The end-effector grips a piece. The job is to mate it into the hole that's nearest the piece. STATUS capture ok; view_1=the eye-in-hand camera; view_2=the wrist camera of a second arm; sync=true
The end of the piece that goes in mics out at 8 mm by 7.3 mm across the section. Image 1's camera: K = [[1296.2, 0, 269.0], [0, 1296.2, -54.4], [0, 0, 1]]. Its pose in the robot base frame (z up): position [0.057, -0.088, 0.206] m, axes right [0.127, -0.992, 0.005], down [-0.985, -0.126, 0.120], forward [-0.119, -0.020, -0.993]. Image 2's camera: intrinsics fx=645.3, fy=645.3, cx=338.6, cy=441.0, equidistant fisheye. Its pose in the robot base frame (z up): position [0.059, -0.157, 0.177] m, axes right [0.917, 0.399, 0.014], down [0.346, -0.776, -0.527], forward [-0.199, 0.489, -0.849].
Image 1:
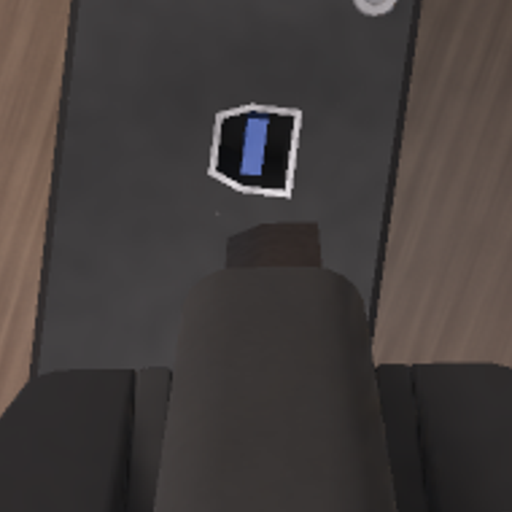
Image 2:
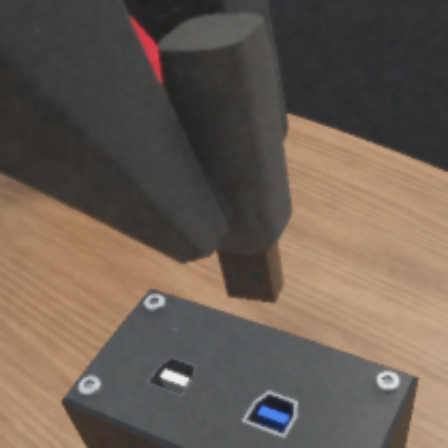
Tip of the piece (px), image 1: [273, 268]
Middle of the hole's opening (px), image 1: [254, 148]
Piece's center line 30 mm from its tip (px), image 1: [275, 492]
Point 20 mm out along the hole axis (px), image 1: [252, 206]
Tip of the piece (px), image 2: [259, 285]
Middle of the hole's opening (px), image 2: [273, 412]
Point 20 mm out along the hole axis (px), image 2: [265, 351]
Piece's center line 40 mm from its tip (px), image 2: [214, 52]
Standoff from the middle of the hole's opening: 39 mm
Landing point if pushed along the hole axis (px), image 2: [275, 420]
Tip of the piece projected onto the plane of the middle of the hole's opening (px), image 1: [270, 139]

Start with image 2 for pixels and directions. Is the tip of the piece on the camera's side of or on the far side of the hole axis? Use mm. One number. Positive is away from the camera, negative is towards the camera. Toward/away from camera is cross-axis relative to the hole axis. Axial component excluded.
-2

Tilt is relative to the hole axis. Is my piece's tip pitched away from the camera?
No.

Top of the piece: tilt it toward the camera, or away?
Toward

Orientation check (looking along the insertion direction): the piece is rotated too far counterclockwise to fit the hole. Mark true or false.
True

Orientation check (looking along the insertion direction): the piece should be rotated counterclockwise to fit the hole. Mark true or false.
False

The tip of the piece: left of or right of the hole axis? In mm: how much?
0 mm

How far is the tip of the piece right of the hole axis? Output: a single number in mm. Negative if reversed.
0

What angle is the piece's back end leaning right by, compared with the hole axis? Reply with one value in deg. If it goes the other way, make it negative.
-4

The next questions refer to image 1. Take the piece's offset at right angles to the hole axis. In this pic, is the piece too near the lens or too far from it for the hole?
Too near
